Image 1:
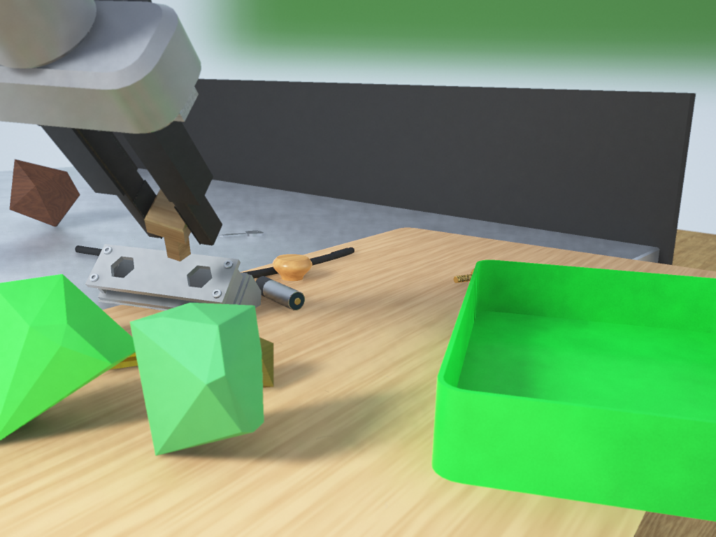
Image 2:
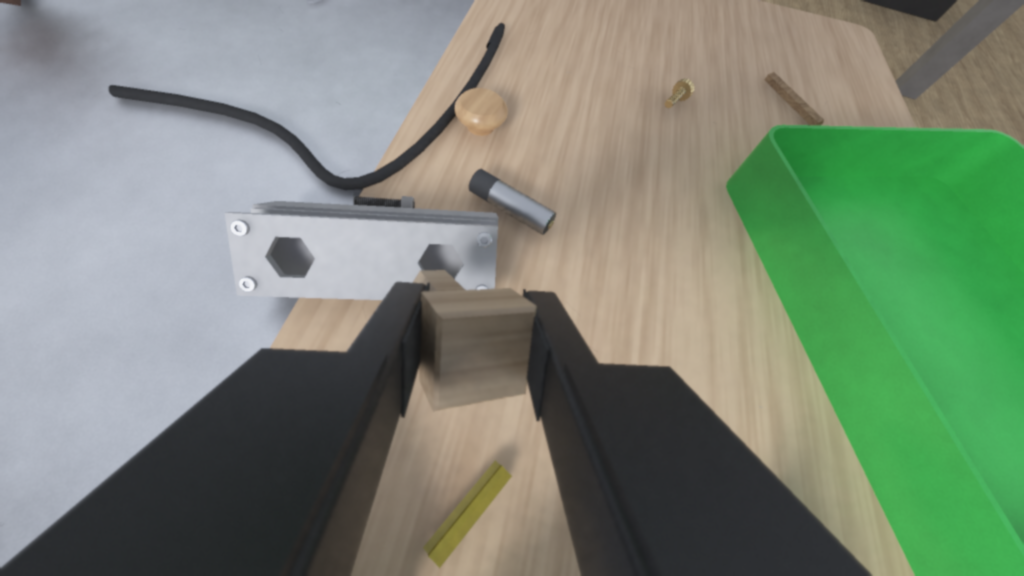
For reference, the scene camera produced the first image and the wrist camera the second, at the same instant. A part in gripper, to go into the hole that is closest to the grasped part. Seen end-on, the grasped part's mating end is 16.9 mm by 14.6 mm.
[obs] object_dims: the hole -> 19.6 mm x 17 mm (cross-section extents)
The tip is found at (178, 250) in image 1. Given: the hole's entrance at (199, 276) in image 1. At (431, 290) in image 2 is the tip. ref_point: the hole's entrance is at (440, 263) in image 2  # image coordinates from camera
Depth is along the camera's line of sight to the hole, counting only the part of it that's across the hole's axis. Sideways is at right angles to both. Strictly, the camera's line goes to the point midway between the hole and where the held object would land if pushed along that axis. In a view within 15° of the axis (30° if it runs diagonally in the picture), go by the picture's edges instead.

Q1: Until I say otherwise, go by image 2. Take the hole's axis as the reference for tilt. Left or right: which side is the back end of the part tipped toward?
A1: Right
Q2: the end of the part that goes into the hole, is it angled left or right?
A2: left
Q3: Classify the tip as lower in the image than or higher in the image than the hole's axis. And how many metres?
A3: lower, 0.0012 m
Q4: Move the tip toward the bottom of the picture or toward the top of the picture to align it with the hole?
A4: up
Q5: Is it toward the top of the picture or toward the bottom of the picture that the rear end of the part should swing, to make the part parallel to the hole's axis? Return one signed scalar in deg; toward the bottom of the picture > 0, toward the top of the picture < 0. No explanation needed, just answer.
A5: -2
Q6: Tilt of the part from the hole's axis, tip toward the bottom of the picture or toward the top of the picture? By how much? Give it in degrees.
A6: up, 2°
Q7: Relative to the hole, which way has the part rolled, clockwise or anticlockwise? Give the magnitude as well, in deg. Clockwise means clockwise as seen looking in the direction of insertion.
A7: clockwise, 2°
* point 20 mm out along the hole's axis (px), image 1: (187, 260)
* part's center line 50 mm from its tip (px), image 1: (172, 210)
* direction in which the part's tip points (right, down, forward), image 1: [-0.14, 0.45, 0.88]
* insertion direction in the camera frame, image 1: [0.20, 0.53, 0.82]
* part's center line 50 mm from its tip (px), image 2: (484, 356)
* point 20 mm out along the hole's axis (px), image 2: (436, 276)
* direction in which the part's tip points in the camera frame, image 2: [-0.43, -0.30, 0.85]
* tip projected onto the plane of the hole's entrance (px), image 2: (440, 266)
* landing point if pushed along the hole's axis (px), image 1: (198, 278)
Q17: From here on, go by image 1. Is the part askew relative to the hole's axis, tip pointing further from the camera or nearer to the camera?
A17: further
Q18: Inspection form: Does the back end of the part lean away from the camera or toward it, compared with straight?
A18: The back end leans 16° toward the camera.
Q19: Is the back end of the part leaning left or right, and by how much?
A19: Right, 12°
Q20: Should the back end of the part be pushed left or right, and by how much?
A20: Left, 12°
